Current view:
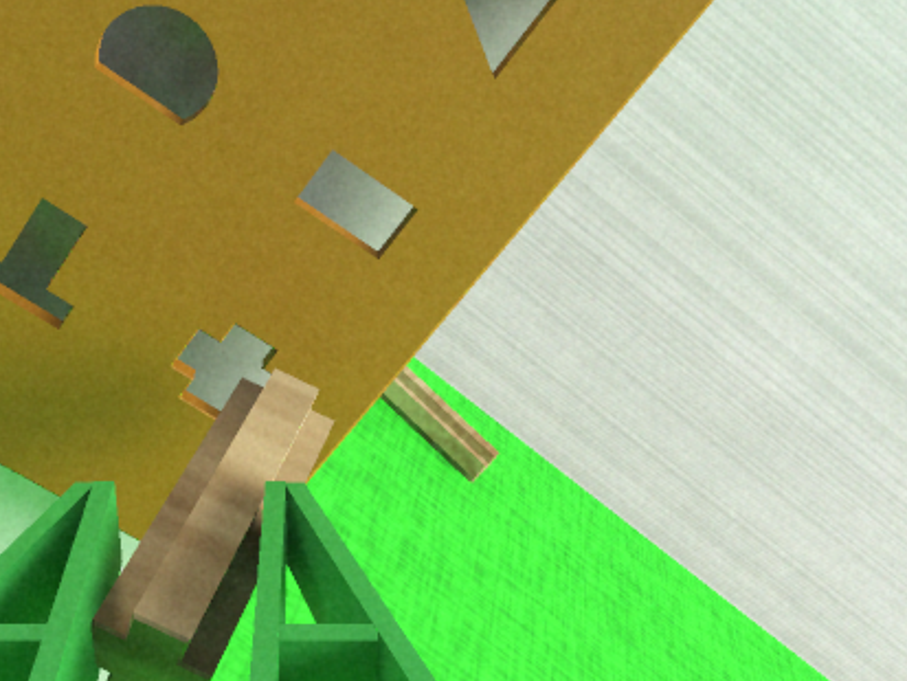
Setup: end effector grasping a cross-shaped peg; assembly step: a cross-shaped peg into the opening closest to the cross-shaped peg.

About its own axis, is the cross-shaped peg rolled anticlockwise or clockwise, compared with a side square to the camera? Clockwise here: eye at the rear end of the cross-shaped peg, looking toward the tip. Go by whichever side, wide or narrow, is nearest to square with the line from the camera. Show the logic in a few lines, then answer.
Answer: Across its tip, its midline runs from [235, 393] to [327, 436]
Square to the camera, that would run from [236, 390] to [325, 439]
So it's rolled about 4° anticlockwise
Answer: Anticlockwise

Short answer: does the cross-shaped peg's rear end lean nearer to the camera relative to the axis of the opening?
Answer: No

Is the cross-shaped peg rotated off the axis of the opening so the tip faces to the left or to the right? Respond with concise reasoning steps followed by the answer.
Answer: Tip at [281, 415]
30 mm back along its center line: [156, 644]
If it were straight, that would be at [269, 633]
The difference has a component of 111.9 px to the left
At about 14.51 px/mm, that's 111.9 / 14.51 = 7.7 mm
Its rear end leans asin(7.7 / 30) = 15° that way, so its tip points to the right
Answer: Right

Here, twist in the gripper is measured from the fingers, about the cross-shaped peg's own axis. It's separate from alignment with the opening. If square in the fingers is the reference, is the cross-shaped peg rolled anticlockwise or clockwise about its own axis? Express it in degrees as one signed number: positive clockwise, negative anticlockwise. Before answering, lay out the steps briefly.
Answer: Across its tip, its midline runs from [235, 393] to [327, 436]
Square in the fingers, that would run from [233, 407] to [330, 422]
So it's rolled about 21° clockwise
Answer: 21

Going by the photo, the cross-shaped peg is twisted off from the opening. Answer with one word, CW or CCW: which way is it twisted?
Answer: CCW

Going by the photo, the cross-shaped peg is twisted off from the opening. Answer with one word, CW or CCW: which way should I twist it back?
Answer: CW

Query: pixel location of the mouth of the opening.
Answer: [227, 374]

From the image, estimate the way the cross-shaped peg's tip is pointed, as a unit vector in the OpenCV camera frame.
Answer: [0.27, -0.55, 0.79]

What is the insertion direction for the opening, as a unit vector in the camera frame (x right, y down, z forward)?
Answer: [0.00, -0.51, 0.86]

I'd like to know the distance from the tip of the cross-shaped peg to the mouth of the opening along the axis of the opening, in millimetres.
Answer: 6.9 mm

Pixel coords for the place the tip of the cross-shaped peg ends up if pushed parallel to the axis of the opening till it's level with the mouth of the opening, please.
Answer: [283, 378]
